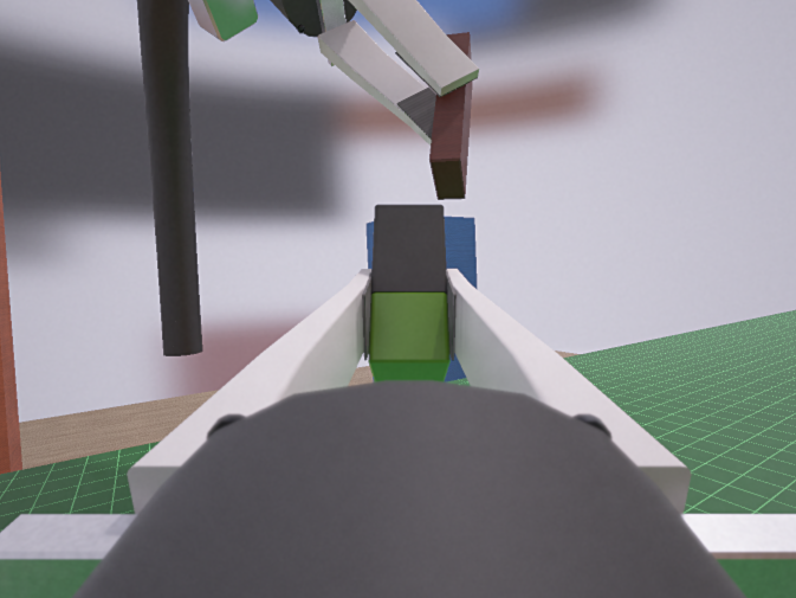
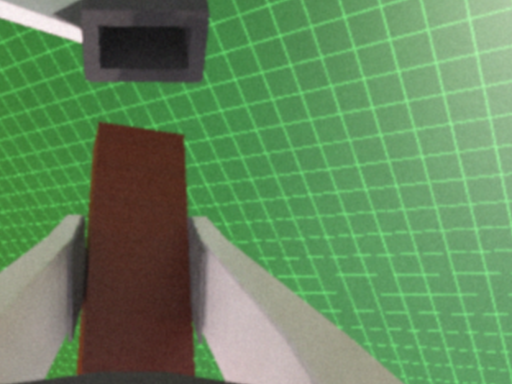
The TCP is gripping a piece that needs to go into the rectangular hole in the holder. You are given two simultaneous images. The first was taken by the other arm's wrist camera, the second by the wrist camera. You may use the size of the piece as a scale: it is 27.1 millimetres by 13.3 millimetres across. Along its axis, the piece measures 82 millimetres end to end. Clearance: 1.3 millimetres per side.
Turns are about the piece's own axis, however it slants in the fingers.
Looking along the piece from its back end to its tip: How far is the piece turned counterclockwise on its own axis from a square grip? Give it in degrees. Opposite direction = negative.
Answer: -11

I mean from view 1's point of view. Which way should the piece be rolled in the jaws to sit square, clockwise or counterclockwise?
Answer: clockwise
